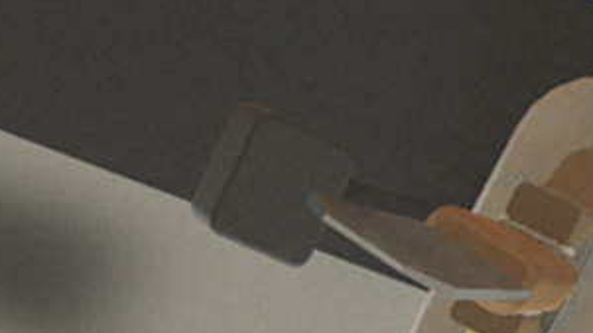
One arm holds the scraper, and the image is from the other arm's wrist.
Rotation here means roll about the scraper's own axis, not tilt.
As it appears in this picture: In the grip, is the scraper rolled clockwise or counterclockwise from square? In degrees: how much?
Clockwise, 6°
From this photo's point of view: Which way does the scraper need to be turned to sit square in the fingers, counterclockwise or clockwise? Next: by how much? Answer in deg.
Counterclockwise, 6°
